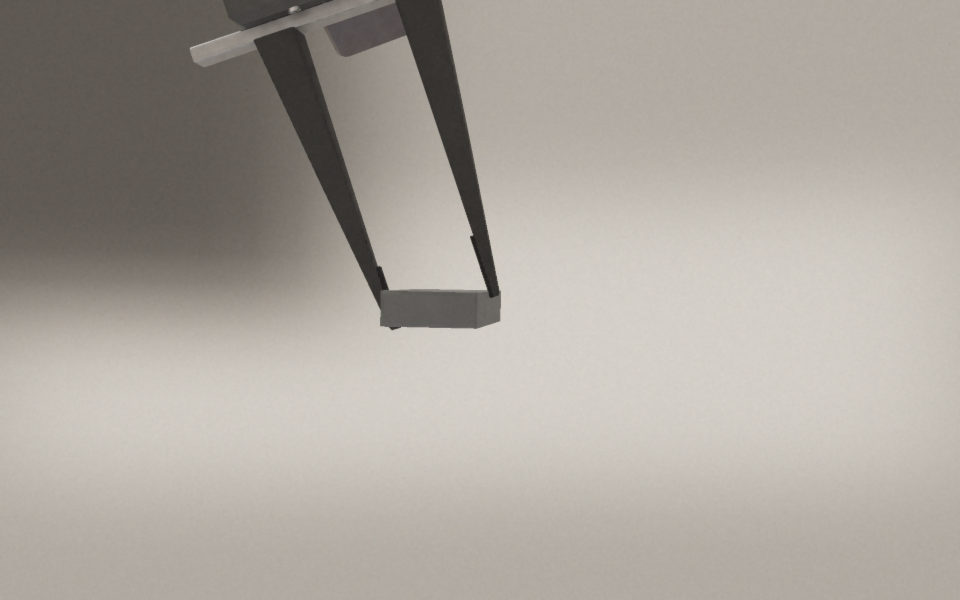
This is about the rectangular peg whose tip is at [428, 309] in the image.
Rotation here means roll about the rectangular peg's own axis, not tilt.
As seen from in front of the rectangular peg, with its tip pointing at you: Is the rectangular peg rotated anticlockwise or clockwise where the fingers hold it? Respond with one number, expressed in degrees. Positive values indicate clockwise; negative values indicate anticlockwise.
19
